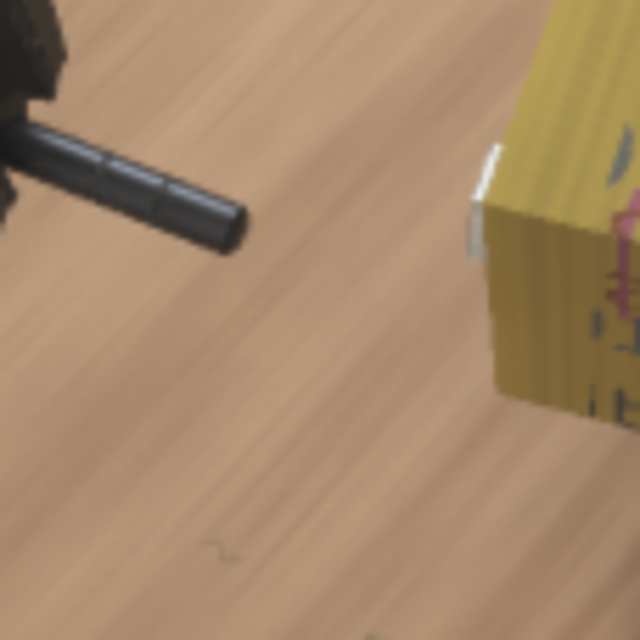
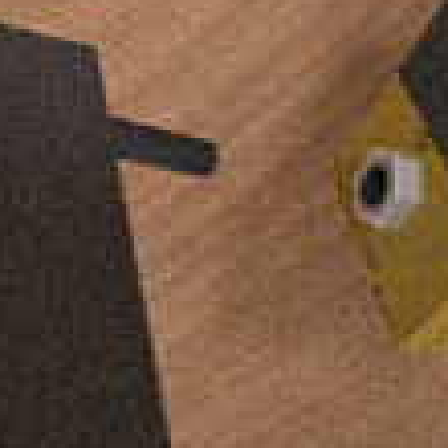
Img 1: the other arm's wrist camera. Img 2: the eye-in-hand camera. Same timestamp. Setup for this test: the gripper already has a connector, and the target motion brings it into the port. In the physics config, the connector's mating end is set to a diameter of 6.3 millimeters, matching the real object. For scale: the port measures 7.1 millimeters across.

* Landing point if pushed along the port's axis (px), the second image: (339, 184)
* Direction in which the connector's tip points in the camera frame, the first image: [0.92, 0.37, -0.12]
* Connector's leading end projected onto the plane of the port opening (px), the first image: (466, 291)
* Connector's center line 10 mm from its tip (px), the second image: (161, 148)
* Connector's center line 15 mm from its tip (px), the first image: (122, 185)
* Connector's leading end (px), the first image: (241, 234)
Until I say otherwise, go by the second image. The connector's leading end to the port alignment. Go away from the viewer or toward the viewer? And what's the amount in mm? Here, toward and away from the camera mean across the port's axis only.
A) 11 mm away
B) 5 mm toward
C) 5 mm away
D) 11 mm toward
D
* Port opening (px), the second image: (374, 186)
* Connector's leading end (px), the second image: (211, 160)
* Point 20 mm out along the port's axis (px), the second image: (276, 168)
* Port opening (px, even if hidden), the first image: (483, 200)
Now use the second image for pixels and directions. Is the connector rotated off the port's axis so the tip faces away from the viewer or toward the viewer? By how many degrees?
8 degrees away
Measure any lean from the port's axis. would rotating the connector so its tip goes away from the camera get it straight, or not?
no
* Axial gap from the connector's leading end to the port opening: 26 mm
